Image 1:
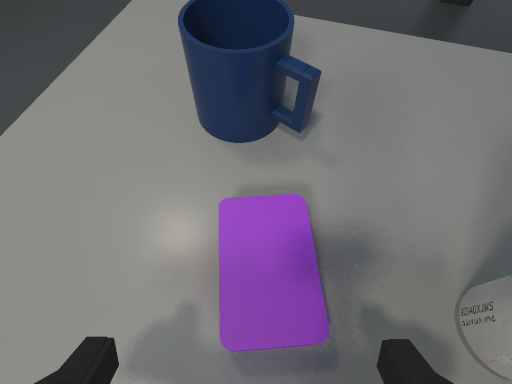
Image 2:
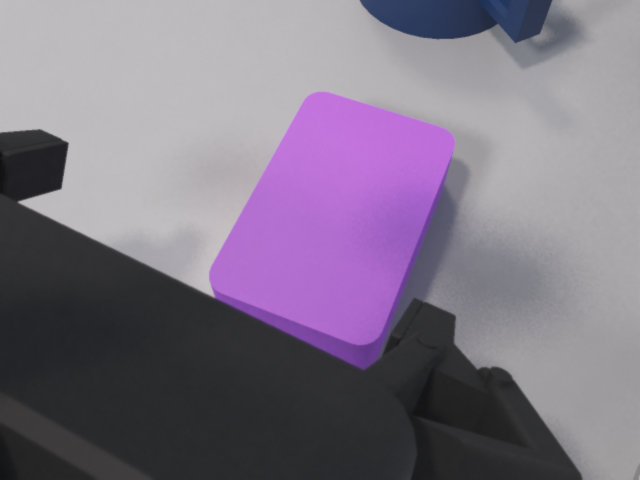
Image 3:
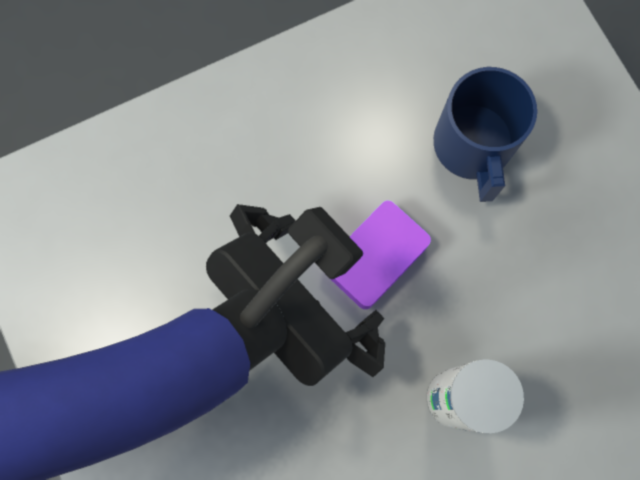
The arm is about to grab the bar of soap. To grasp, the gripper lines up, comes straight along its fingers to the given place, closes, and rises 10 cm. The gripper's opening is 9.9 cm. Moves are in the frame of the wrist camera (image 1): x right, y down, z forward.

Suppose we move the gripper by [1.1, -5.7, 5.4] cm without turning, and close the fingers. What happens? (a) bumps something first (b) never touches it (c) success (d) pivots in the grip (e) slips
b

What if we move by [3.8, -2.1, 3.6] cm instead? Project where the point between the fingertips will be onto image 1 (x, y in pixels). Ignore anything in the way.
[326, 271]

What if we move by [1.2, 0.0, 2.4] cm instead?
[275, 322]

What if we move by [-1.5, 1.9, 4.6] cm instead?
[223, 339]

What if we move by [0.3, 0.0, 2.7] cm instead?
[256, 319]

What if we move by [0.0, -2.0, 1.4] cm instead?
[249, 287]

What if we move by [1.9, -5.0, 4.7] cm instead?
[285, 210]

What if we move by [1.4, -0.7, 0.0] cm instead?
[284, 333]
